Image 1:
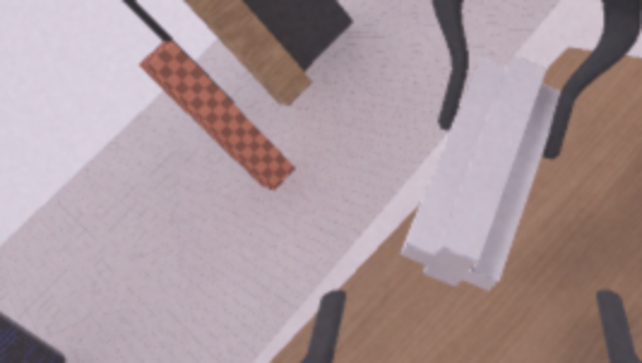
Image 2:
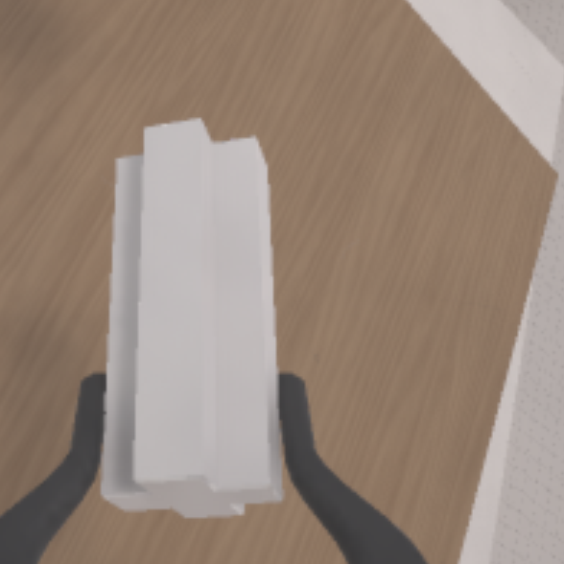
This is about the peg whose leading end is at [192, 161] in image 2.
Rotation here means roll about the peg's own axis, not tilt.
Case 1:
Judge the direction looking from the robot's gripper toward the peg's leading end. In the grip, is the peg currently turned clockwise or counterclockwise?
Counterclockwise
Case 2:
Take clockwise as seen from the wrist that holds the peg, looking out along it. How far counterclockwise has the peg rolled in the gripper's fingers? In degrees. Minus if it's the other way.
16
